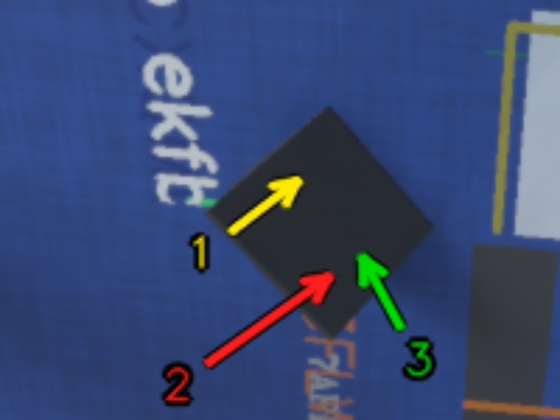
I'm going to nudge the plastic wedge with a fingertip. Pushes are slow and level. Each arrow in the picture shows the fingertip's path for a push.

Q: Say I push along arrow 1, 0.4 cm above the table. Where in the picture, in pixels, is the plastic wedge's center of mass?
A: (324, 220)

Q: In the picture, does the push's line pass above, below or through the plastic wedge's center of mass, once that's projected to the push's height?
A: Above it

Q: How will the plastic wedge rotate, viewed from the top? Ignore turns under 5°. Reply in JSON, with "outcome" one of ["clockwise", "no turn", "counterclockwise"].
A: {"outcome": "clockwise"}
